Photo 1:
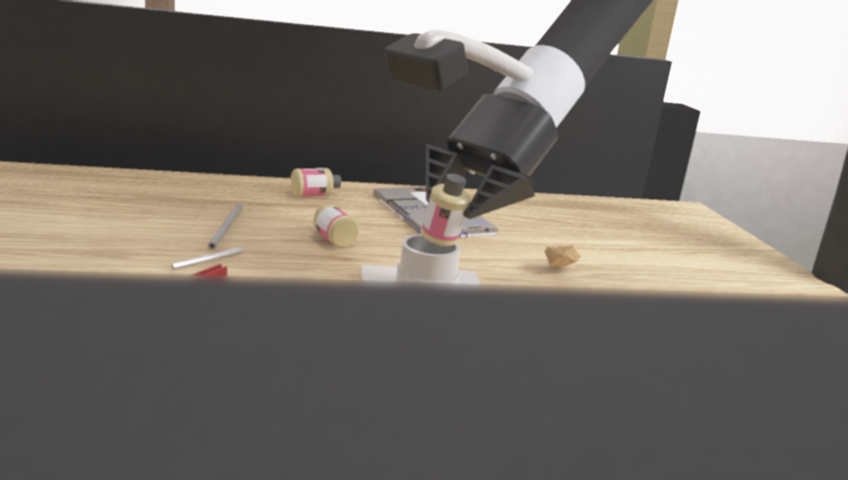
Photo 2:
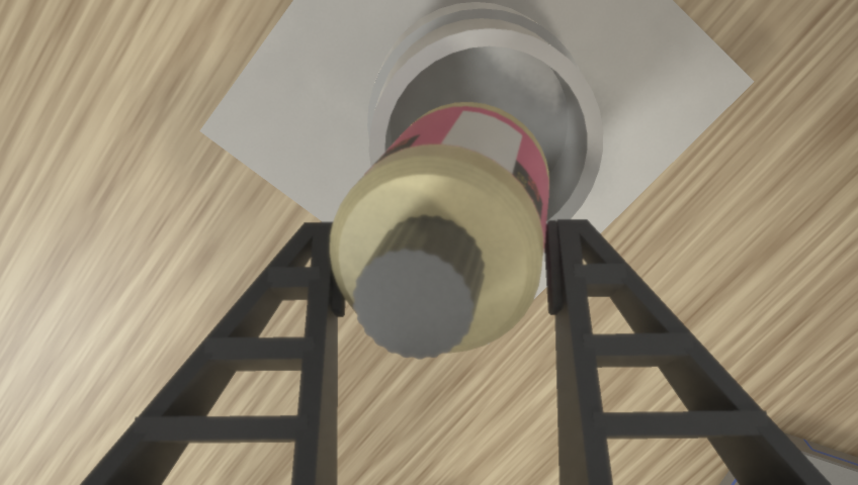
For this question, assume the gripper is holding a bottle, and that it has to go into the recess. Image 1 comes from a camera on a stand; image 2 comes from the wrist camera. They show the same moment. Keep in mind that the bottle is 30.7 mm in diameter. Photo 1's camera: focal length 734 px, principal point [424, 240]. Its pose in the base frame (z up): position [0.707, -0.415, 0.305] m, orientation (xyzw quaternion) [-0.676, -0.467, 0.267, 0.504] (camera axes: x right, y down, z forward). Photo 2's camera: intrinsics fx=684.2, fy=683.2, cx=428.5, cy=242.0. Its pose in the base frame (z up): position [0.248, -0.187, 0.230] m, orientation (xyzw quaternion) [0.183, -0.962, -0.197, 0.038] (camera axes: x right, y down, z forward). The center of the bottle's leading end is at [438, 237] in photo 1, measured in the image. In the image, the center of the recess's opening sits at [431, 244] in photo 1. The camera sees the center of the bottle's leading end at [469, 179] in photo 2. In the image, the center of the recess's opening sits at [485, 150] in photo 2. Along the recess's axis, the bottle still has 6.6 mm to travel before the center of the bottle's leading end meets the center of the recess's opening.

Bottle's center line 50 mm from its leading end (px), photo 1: [455, 181]
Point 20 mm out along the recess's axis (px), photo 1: [434, 221]
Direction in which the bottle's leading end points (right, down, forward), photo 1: [-0.24, 0.85, 0.46]
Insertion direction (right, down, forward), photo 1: [-0.11, 0.93, 0.35]
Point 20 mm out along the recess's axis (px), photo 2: [495, 181]
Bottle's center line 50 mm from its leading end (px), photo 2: [417, 295]
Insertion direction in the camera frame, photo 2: [0.00, -0.39, 0.92]
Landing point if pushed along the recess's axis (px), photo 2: [467, 169]
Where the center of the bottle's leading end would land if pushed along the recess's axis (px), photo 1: [437, 245]

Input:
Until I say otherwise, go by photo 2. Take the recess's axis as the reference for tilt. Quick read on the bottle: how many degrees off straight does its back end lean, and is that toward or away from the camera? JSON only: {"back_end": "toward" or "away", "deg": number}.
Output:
{"back_end": "toward", "deg": 3}

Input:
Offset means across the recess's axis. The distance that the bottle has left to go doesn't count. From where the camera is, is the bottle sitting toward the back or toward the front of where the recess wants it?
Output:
back

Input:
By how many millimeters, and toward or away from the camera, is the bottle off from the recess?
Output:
2.9 mm away from the camera.

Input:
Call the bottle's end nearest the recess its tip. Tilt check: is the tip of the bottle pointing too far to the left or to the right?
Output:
right

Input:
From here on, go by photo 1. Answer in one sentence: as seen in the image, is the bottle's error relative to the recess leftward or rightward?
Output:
Its error is rightward.

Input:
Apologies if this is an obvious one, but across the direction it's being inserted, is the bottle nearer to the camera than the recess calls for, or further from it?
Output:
further
